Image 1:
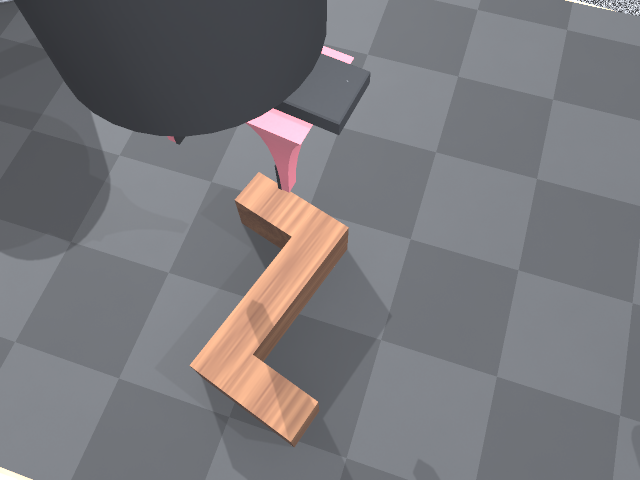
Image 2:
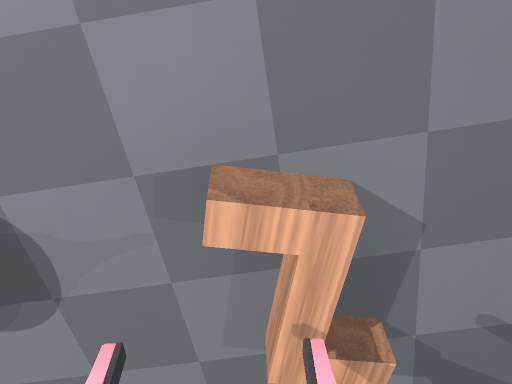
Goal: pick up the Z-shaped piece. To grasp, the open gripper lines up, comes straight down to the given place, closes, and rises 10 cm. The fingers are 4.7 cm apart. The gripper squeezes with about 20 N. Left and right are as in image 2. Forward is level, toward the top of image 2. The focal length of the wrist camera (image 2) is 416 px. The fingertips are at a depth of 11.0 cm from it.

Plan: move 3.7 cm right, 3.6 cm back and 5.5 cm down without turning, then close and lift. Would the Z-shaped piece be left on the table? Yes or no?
No

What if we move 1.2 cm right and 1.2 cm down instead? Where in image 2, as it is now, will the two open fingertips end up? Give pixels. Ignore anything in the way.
(177, 313) and (338, 309)

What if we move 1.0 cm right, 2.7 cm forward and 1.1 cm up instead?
(138, 305) and (362, 300)
